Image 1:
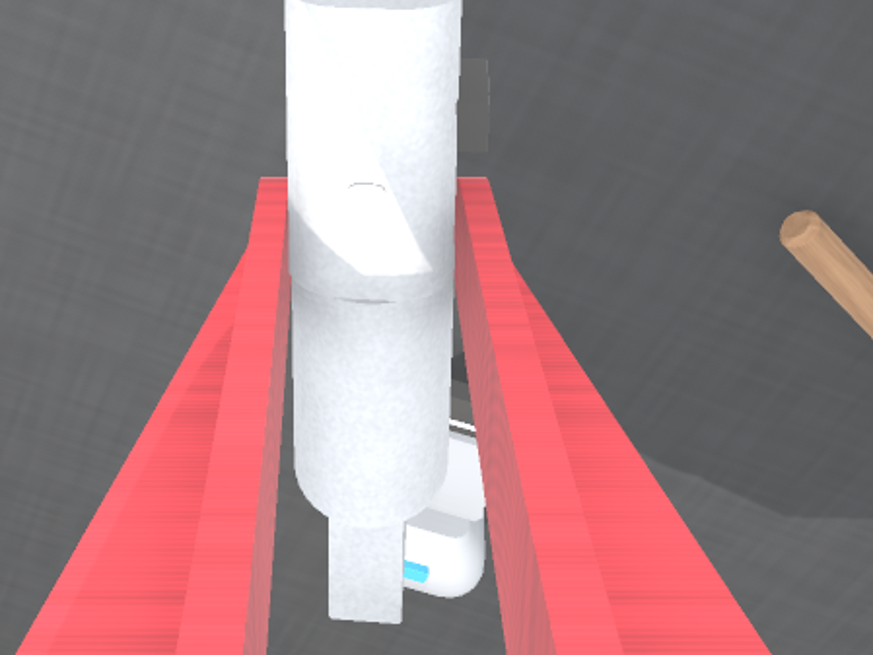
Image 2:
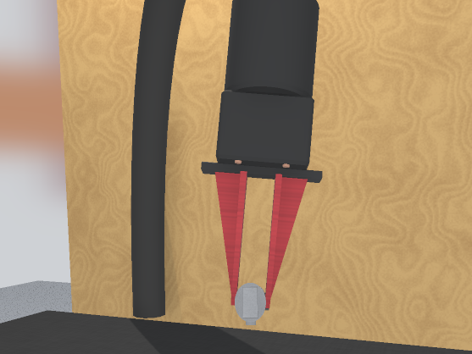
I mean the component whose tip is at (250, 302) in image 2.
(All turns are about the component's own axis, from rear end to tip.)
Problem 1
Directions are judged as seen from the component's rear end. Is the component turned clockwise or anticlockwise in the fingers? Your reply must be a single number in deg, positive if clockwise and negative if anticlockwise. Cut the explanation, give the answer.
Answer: 5
